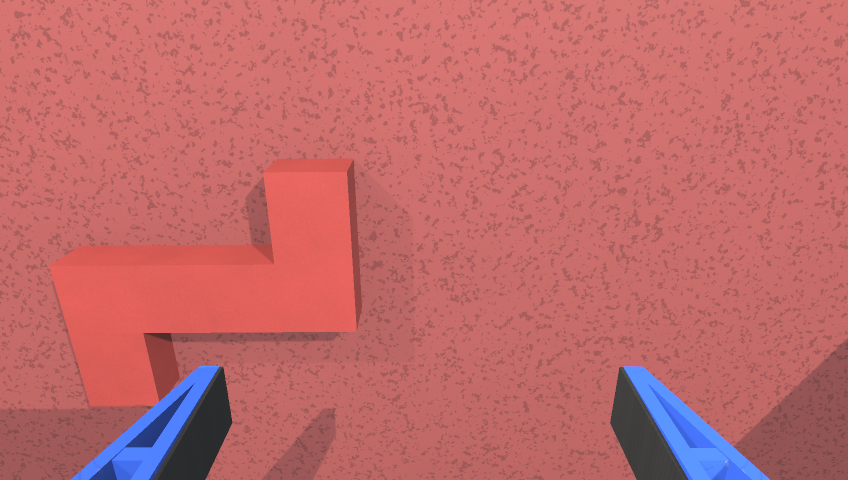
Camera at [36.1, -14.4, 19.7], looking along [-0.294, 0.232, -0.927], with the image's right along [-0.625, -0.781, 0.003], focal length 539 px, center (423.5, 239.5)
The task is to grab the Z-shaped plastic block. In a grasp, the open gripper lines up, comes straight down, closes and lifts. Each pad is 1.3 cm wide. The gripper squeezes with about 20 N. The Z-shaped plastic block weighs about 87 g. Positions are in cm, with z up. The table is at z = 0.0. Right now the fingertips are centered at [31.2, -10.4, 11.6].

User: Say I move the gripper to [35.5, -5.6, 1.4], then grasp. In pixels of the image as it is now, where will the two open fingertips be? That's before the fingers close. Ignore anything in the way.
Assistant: [139, 204] and [339, 204]

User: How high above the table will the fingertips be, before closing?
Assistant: 1.4 cm

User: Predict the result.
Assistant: A finger hits the Z-shaped plastic block on the way in.

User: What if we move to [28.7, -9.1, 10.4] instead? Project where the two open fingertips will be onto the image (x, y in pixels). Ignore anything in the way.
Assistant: [285, 463] and [602, 463]

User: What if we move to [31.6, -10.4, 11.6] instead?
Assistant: [211, 382] and [601, 383]

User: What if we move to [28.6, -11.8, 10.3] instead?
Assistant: [381, 400] and [712, 400]
